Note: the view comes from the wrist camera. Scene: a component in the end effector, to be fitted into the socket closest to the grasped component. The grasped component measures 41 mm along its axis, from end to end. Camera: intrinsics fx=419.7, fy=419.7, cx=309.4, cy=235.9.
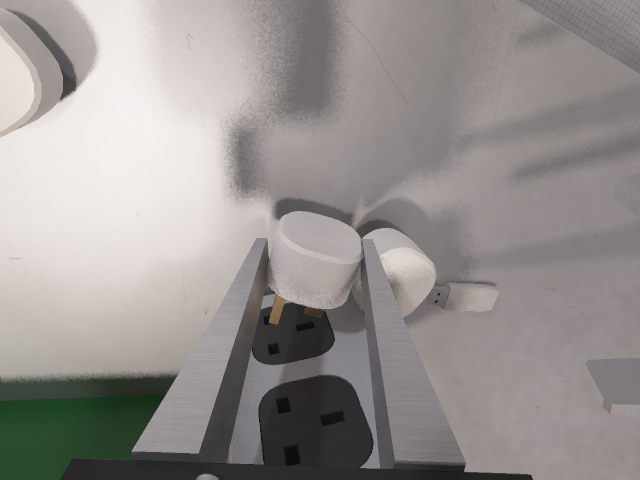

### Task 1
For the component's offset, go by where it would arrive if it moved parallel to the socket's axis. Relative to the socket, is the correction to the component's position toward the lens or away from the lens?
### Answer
Away from the lens

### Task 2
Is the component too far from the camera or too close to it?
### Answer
Too close to the camera, by 6.4 mm.

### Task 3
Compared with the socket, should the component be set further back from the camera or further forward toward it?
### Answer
Further back

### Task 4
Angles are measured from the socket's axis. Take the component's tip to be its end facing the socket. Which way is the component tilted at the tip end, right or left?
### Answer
Left

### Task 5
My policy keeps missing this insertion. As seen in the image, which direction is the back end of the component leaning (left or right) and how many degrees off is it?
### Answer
Right, 21.2 degrees

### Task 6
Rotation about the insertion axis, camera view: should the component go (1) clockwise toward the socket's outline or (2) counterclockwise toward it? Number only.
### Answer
2

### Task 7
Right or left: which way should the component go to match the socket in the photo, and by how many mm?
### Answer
Left, 4.3 mm

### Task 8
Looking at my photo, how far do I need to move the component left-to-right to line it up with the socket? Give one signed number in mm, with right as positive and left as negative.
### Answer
-4.3 mm

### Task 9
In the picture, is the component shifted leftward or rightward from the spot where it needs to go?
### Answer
It's shifted rightward.

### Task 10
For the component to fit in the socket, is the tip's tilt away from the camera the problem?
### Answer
Yes

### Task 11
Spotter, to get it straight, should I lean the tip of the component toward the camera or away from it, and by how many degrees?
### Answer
Toward the camera, 3.1°
